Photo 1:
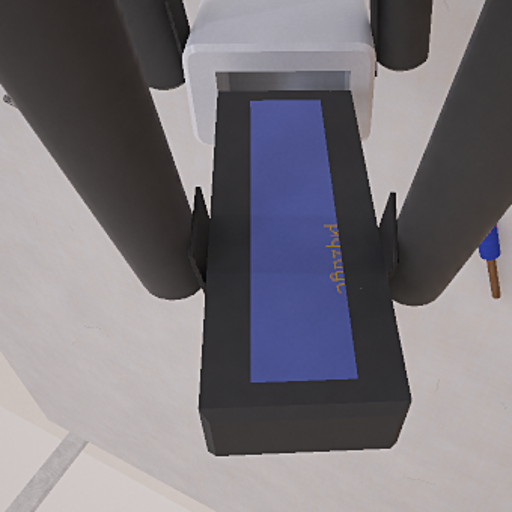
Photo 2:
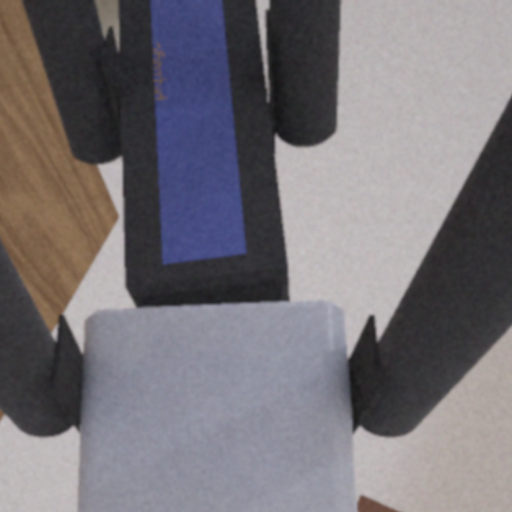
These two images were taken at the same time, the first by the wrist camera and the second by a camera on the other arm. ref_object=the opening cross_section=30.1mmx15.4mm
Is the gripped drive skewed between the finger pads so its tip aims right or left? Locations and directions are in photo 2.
Right
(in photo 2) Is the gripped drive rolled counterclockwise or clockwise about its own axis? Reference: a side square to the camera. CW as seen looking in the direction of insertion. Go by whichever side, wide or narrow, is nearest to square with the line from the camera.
Clockwise
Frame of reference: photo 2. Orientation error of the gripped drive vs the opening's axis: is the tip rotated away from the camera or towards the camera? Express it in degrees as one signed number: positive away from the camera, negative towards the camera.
-6
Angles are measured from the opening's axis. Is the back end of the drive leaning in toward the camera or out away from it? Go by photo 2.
away
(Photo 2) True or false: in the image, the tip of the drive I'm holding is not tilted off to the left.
True
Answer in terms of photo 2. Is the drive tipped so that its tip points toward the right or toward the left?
Its tip points toward the right.
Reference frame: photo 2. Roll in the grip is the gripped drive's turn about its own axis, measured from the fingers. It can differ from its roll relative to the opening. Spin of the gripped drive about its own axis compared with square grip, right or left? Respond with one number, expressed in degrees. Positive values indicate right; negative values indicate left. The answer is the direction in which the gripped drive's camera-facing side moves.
0
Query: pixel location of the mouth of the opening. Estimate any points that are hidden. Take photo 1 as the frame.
(283, 102)
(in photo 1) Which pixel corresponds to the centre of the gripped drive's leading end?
(284, 113)
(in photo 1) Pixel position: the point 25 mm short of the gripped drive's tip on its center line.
(289, 189)
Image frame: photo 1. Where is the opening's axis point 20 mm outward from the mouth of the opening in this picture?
(280, 151)
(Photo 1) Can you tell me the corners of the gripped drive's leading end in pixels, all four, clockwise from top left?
(224, 92), (343, 92), (339, 133), (228, 134)
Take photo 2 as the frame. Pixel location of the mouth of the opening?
(213, 329)
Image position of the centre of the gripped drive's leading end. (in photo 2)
(211, 302)
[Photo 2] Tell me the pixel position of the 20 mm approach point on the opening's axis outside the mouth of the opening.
(212, 228)
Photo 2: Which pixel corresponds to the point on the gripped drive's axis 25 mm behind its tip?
(203, 187)
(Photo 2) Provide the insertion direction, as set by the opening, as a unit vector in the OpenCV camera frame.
[0.01, 0.97, -0.24]
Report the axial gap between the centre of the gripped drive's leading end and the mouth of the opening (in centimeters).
0.5
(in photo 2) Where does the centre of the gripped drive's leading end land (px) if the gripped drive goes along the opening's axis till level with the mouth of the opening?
(211, 329)
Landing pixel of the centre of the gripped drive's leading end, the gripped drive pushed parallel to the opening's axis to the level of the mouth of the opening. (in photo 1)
(284, 102)
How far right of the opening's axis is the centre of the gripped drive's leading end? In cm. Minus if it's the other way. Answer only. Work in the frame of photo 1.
0.0
